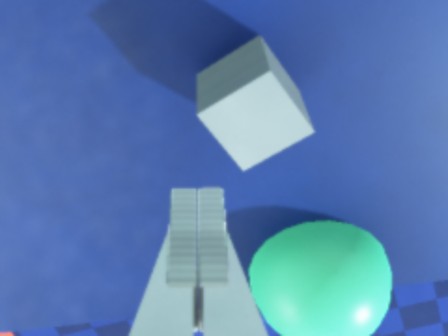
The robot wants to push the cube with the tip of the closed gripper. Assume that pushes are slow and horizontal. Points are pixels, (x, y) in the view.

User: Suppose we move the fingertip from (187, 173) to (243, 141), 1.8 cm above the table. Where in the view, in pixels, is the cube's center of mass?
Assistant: (251, 101)

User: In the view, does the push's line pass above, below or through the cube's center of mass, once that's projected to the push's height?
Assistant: Below it

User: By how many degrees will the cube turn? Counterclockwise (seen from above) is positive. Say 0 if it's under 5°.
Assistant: 26
